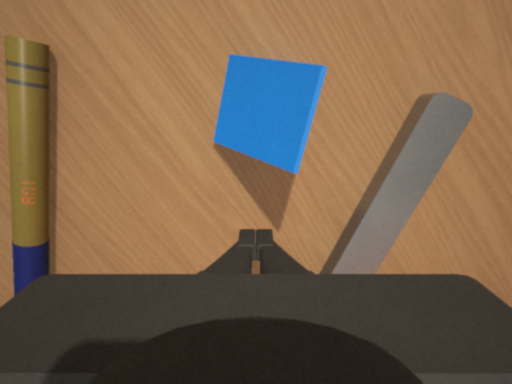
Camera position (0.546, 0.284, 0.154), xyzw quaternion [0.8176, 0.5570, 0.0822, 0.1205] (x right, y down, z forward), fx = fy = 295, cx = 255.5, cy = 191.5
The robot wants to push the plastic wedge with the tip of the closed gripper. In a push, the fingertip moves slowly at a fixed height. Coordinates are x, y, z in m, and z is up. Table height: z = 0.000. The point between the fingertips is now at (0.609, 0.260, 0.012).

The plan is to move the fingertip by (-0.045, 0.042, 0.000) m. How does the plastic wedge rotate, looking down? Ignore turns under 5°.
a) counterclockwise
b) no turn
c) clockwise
a
